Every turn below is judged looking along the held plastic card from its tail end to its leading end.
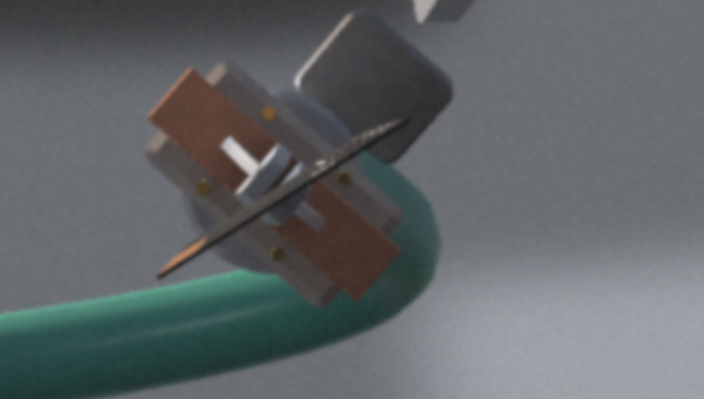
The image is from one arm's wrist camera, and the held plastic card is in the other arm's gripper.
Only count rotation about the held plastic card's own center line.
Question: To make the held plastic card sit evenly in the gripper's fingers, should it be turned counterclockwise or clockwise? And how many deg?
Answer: 17° clockwise
